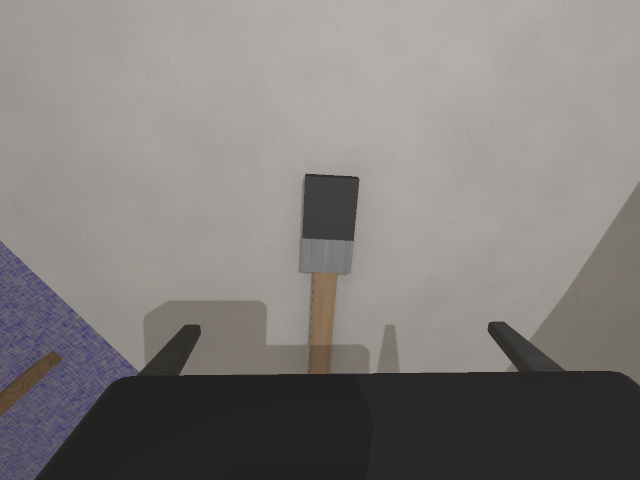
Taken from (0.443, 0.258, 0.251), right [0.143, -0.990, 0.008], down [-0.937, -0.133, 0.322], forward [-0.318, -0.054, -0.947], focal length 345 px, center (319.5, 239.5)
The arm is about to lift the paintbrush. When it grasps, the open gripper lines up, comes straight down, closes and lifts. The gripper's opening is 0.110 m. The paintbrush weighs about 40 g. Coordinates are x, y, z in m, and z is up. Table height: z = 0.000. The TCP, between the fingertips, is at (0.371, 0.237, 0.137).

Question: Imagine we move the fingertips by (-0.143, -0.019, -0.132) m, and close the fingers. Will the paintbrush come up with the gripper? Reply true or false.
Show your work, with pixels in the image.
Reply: Open fingertips: (264, 386) and (389, 384)
Their height above the table: 0.005 m
Way in: clear.
The fingers overlap it by 0.007 m from their tips.
Width at the pads: 0.017 m
Once gripped, the pads press on it head-on.
Weight: about 40 g
Center of mass: (324, 280), 0.102 m horizontally from the middle of where it's gripped
The pads can hold that.
Answer: true

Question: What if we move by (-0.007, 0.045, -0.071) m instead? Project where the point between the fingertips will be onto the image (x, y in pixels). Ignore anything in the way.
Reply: (256, 259)

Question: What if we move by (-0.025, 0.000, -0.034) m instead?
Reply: (331, 332)
